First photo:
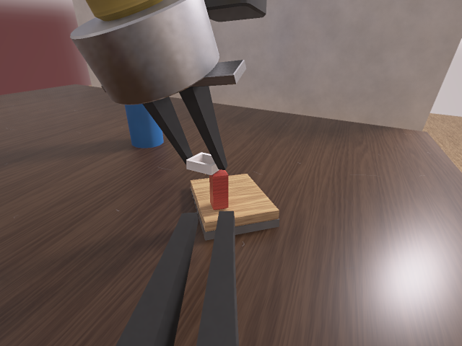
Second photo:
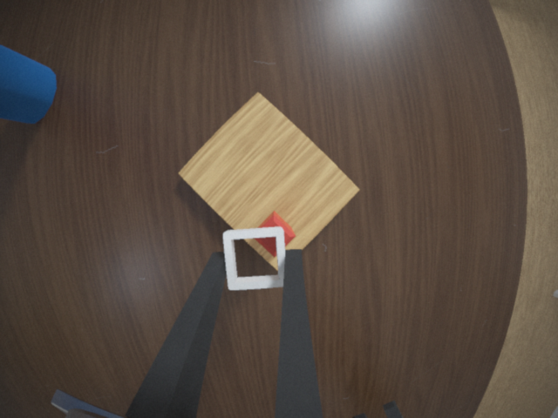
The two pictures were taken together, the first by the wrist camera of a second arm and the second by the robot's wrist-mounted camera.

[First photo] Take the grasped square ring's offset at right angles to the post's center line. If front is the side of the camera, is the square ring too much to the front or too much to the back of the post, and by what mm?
Too much to the front, 2.2 mm.
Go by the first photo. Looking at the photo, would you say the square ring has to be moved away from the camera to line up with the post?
Yes
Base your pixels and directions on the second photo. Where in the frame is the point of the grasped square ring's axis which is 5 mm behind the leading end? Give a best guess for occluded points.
(255, 258)
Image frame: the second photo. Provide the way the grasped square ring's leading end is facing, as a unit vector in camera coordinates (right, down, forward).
[-0.06, -0.01, 1.00]
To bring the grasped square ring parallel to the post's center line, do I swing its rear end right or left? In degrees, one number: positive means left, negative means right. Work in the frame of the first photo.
+3
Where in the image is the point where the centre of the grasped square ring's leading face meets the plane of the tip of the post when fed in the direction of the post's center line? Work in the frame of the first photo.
(206, 172)
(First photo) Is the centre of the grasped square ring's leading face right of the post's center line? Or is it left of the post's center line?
left
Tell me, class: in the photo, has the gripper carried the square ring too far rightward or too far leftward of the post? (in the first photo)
It has carried it too far leftward.
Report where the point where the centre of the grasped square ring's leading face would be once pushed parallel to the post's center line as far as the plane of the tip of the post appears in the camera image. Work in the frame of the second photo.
(256, 254)
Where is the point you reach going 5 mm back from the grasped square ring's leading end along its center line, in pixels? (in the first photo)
(206, 162)
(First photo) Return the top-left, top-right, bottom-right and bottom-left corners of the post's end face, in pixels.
(211, 169), (222, 168), (225, 172), (214, 173)
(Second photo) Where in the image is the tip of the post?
(274, 237)
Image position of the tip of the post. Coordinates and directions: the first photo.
(218, 170)
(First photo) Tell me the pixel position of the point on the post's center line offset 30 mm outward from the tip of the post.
(218, 138)
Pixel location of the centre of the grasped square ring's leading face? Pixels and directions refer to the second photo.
(255, 256)
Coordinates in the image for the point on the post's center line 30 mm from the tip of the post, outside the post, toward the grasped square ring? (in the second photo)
(273, 251)
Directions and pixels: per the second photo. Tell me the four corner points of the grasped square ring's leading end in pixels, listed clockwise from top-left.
(225, 230), (282, 226), (285, 280), (230, 284)
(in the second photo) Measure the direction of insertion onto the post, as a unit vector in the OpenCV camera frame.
[-0.02, -0.05, 1.00]
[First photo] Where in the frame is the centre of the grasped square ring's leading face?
(205, 167)
